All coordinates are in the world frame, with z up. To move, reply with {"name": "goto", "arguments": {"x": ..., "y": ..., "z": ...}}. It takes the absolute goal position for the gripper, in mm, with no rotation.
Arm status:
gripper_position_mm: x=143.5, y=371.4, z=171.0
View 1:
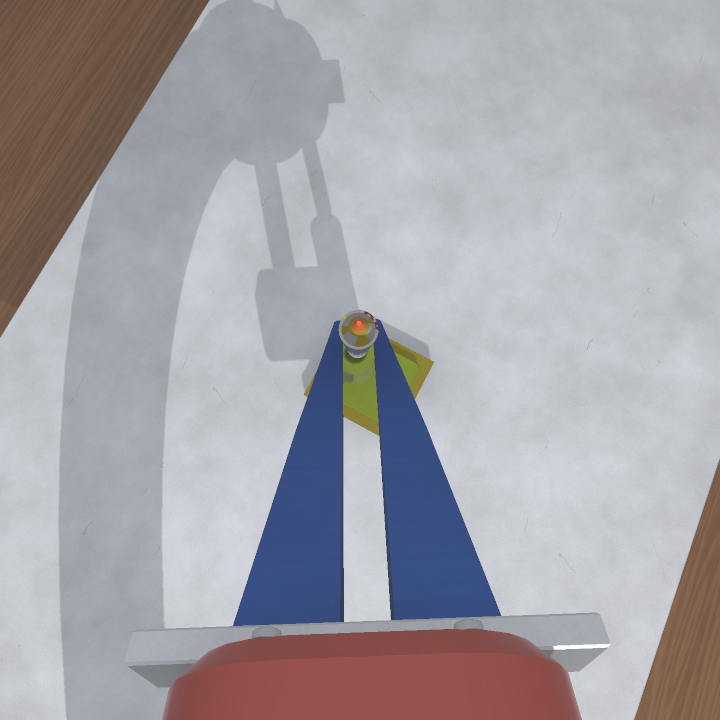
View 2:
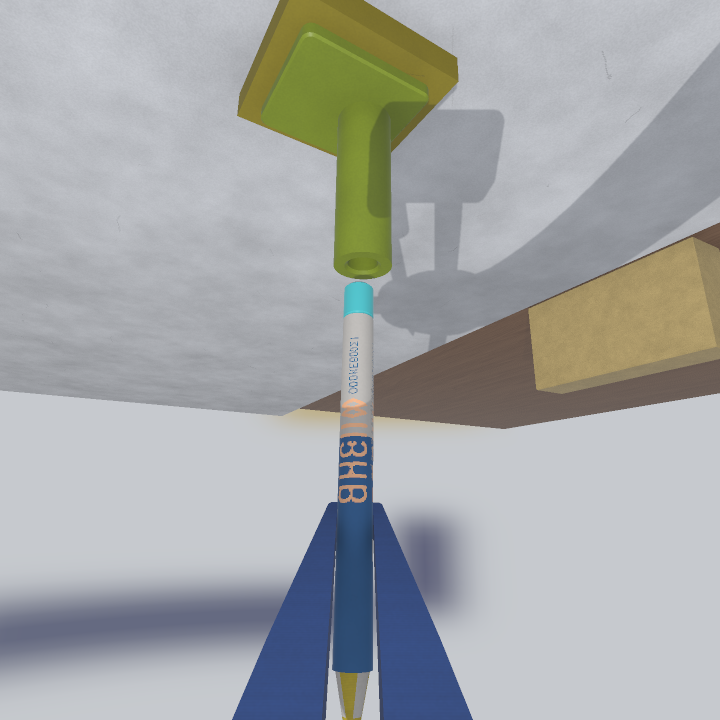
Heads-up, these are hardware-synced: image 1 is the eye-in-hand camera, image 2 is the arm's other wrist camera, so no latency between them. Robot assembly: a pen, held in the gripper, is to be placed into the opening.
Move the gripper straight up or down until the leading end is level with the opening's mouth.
{"name": "goto", "arguments": {"x": 143.5, "y": 371.4, "z": 162.0}}
